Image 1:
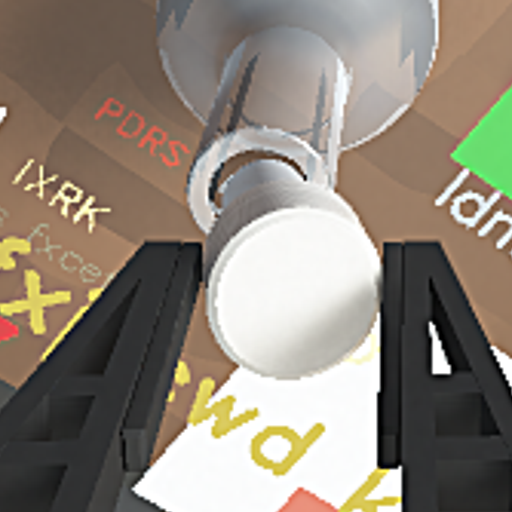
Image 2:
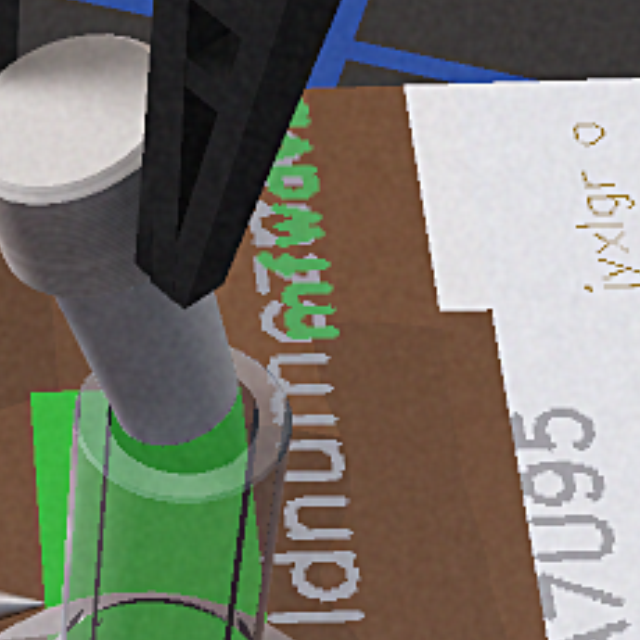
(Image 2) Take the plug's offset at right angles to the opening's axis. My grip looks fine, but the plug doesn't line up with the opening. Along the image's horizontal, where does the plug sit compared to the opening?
To the left of it.
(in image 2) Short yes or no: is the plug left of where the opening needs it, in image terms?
Yes
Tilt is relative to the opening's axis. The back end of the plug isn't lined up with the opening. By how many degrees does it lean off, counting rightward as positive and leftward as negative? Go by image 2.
-18.0°
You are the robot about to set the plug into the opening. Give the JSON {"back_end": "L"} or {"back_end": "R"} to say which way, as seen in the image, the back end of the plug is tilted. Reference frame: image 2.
{"back_end": "L"}
